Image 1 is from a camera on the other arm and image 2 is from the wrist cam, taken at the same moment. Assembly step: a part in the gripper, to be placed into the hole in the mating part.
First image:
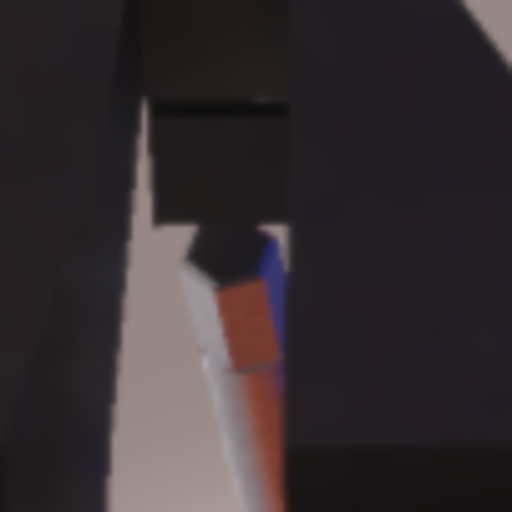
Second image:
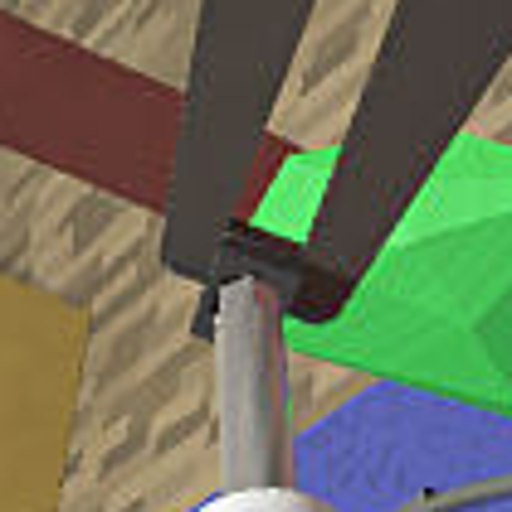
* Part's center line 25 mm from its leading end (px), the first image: [272, 446]
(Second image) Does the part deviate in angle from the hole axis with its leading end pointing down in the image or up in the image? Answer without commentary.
Up
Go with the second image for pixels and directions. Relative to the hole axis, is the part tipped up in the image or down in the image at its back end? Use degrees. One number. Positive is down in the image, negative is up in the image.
8
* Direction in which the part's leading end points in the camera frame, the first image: [-0.11, -0.76, -0.64]
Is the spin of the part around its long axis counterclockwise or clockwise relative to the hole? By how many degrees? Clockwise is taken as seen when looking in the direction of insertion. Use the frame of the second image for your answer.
Counterclockwise, 17°
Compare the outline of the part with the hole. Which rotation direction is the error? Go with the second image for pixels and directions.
Counterclockwise
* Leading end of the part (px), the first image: [227, 248]
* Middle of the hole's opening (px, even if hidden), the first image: [225, 172]
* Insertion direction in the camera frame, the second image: [-0.04, -0.34, 0.94]
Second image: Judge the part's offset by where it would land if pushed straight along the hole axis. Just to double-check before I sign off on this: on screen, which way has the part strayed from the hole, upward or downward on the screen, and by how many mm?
Upward, 1.4 mm
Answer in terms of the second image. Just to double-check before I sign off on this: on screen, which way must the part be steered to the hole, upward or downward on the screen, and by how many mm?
Downward, 1.4 mm
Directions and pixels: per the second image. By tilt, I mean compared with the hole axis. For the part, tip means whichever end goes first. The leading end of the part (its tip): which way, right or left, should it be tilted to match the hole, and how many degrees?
Right, 3°
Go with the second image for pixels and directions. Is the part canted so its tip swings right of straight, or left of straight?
Left
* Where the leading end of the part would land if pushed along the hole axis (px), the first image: [225, 186]
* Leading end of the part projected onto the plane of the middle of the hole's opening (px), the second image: [249, 293]
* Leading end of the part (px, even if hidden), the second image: [247, 304]
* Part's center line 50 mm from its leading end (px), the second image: [260, 484]
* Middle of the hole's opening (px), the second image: [244, 305]
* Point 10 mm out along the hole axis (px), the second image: [241, 323]
